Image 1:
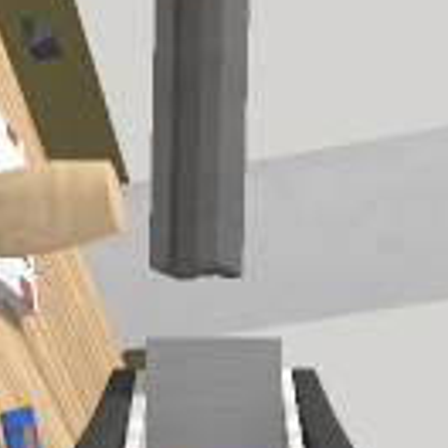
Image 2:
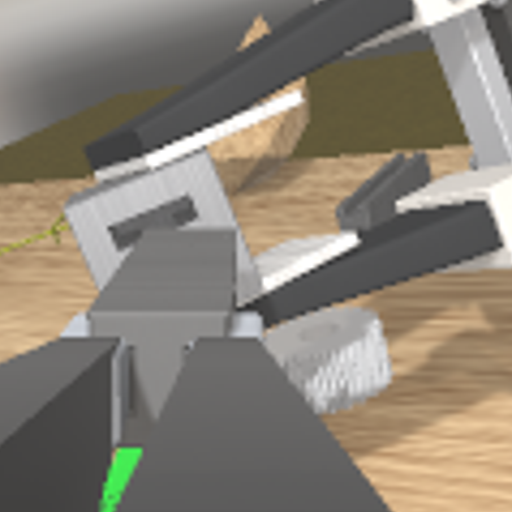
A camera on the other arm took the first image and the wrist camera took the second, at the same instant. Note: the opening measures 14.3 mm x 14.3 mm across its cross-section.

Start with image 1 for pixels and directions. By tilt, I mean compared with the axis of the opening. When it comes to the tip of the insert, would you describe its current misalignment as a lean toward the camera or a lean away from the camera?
Toward

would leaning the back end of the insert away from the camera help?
no

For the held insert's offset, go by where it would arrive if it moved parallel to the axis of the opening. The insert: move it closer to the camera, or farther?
Farther

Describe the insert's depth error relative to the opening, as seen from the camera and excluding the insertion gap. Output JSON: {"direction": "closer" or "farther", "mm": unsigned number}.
{"direction": "closer", "mm": 3}

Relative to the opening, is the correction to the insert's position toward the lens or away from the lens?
Away from the lens

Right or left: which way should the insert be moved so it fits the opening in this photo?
right

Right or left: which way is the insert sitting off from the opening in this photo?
left

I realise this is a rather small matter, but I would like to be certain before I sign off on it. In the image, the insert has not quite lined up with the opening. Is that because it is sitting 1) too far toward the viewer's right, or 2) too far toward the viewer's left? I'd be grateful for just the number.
2
